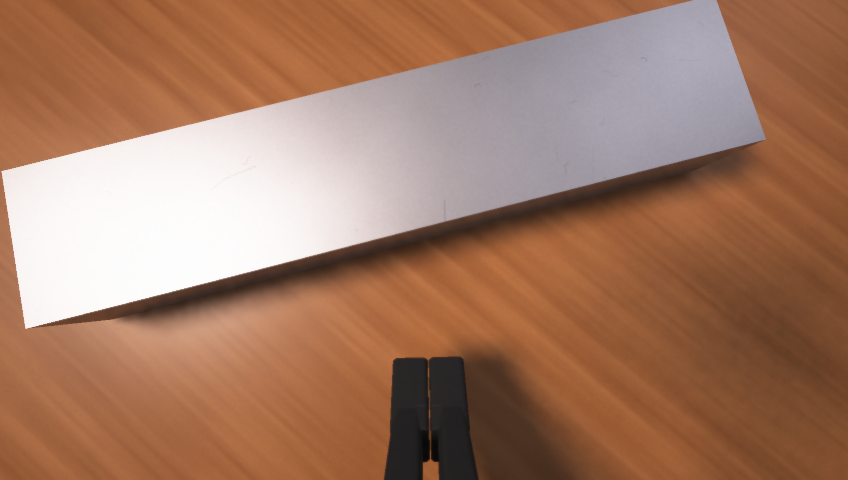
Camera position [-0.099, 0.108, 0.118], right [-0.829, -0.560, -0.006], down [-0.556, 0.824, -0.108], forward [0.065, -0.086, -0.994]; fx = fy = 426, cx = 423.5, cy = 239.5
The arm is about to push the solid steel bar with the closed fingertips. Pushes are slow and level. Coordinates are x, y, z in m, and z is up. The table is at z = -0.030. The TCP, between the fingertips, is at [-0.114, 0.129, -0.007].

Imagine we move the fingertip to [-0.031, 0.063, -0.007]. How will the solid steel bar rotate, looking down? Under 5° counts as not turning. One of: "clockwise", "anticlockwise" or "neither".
clockwise

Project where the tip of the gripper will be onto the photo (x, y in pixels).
[326, 42]

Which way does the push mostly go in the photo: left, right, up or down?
up

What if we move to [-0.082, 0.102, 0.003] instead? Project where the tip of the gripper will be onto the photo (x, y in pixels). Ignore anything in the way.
[389, 230]
